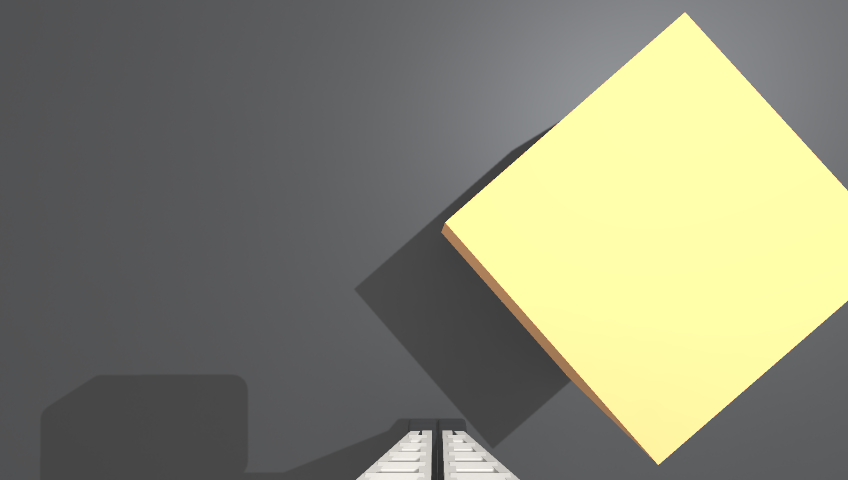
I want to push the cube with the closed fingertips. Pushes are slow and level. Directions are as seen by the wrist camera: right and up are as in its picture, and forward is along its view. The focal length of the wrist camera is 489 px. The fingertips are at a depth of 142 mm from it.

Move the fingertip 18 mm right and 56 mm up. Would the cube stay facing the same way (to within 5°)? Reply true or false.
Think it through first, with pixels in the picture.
The push goes from [437, 432] to [500, 241].
In the picture, it goes mostly up.
The center of mass is at [613, 239]. Projected to the push's height, it's at [587, 240].
The push's line passes left of the center of mass.
Pushing up, left of the center of mass, turns it clockwise.
Answer: false

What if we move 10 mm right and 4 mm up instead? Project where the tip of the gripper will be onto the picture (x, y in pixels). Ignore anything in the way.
[471, 419]

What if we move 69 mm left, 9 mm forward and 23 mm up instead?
[213, 346]
